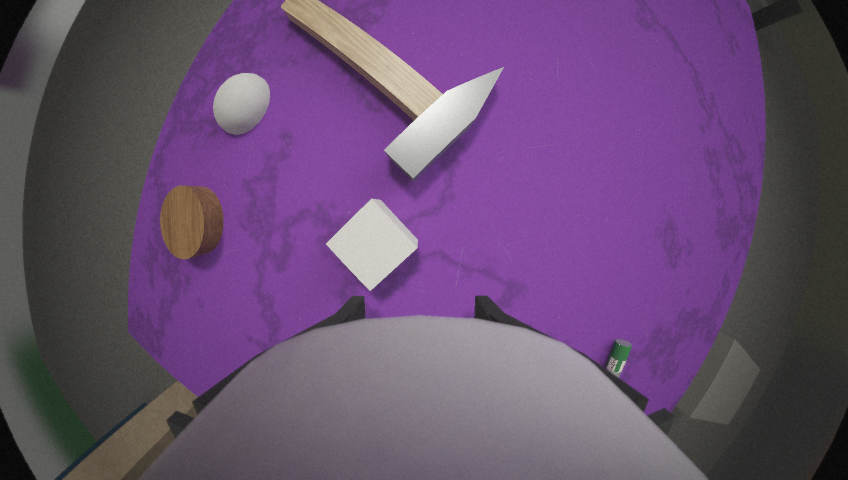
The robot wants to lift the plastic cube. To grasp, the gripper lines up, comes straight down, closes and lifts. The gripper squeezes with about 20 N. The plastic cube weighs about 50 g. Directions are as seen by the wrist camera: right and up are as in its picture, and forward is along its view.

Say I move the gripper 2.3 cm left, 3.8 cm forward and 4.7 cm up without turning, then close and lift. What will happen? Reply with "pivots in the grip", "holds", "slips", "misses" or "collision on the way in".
collision on the way in

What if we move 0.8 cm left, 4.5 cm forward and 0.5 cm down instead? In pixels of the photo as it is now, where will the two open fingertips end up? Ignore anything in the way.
(366, 301) and (451, 301)

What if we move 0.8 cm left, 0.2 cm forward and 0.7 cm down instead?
(352, 320) and (459, 321)

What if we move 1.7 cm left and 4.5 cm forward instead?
(354, 293) and (439, 294)

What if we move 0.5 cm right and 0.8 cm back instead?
(370, 313) and (486, 312)

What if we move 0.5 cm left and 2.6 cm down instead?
(358, 353) and (464, 353)

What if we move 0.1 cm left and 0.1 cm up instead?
(363, 307) and (473, 306)

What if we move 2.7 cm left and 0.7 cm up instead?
(318, 295) and (424, 297)

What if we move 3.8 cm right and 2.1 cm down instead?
(434, 346) and (536, 340)
